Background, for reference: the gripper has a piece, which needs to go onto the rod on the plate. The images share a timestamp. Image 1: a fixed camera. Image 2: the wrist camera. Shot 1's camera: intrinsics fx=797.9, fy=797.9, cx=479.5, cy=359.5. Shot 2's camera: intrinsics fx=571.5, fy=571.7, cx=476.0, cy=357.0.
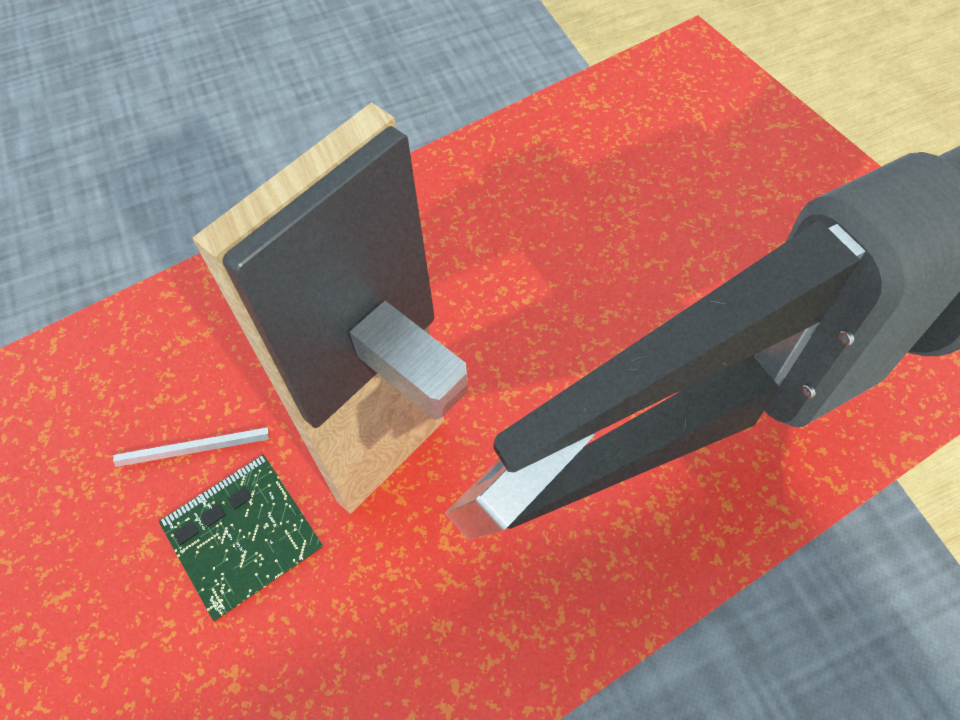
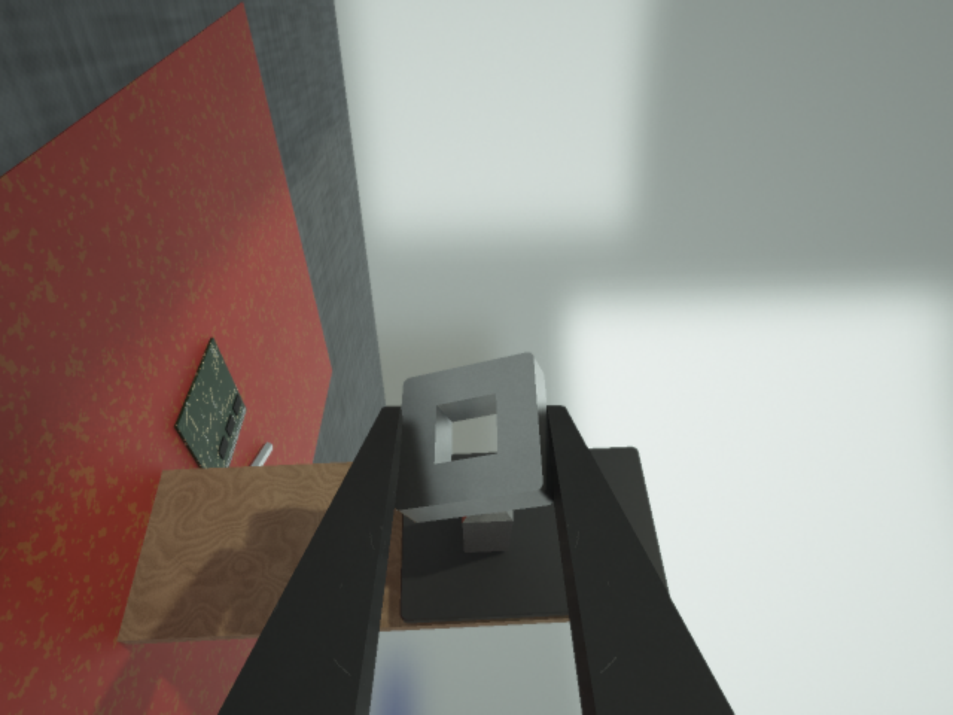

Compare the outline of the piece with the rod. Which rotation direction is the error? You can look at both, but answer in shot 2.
Clockwise

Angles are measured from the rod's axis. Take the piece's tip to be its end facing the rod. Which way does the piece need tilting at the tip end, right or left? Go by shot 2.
Left

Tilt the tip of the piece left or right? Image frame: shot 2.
Left

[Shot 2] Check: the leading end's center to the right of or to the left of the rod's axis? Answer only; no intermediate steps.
Left

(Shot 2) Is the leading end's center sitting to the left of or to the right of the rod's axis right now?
Left

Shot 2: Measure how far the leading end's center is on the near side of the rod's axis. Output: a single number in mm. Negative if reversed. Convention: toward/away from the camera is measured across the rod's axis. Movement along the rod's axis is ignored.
-6

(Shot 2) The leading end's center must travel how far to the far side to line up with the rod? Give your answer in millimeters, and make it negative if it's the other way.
-6

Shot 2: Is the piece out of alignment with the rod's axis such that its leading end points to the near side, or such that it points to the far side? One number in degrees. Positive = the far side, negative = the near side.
0.0
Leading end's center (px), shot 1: [504, 461]
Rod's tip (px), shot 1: [454, 395]
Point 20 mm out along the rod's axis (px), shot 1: [501, 433]
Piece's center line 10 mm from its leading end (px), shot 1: [526, 485]
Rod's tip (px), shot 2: [486, 495]
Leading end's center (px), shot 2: [480, 444]
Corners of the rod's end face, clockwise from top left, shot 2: [466, 477], [504, 475], [507, 513], [468, 514]
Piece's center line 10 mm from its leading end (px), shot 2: [467, 430]
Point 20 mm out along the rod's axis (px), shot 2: [487, 471]
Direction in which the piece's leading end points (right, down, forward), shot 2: [0.36, 0.52, 0.77]
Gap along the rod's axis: 26 mm
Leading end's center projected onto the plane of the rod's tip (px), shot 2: [479, 478]
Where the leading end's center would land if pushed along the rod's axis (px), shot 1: [442, 410]
